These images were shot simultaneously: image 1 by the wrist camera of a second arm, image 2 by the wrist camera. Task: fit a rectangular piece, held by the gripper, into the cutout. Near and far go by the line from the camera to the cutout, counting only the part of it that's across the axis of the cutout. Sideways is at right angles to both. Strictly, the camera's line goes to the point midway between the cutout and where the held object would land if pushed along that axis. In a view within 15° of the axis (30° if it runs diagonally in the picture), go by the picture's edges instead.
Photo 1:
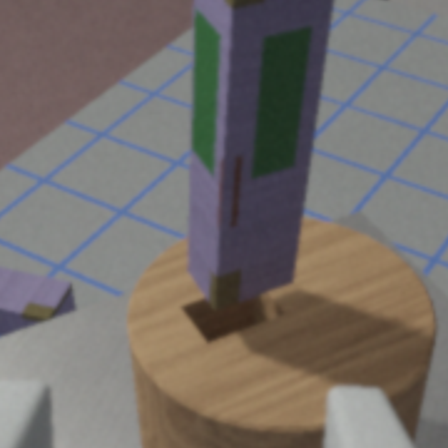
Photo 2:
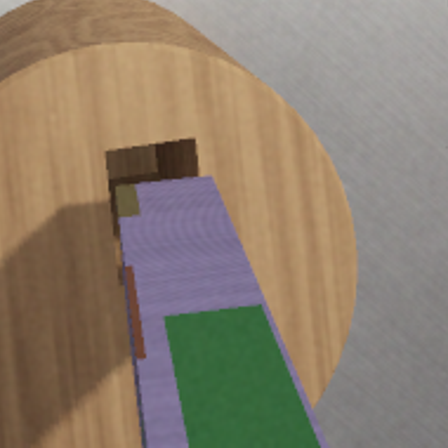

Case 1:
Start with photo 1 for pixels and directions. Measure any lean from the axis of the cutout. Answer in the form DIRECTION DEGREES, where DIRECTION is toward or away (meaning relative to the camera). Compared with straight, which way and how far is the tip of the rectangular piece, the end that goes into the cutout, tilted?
away 4
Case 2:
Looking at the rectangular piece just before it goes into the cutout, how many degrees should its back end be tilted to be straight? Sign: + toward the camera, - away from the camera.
-4°
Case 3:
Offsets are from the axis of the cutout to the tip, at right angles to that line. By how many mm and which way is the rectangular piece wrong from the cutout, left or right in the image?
2 mm right
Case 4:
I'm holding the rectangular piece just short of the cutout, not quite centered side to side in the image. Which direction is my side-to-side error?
Rightward.
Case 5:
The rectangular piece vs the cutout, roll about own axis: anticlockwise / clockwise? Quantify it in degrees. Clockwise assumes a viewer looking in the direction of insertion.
clockwise, 1°
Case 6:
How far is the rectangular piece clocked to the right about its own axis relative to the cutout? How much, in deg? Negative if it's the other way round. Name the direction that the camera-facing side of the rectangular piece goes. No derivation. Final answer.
-1
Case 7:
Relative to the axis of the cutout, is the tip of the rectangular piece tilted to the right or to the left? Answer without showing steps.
left
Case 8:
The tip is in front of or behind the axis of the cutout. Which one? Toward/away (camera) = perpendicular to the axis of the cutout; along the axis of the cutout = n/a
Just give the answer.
behind
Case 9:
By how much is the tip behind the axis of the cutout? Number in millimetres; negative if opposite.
+1
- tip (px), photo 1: (240, 276)
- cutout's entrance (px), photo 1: (232, 310)
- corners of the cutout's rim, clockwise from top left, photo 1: (179, 306), (256, 278), (285, 313), (207, 343)
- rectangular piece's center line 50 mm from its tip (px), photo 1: (257, 69)
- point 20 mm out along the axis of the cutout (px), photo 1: (232, 237)
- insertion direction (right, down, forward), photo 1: [-0.03, 0.68, 0.73]
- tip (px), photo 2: (170, 251)
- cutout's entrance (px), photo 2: (157, 211)
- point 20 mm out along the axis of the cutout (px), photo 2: (187, 277)
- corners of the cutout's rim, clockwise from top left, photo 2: (104, 150), (195, 137), (209, 270), (119, 286)
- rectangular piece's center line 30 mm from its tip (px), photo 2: (205, 397)
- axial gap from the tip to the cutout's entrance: 9 mm
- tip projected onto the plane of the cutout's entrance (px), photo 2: (157, 224)
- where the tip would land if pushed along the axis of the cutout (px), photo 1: (240, 307)
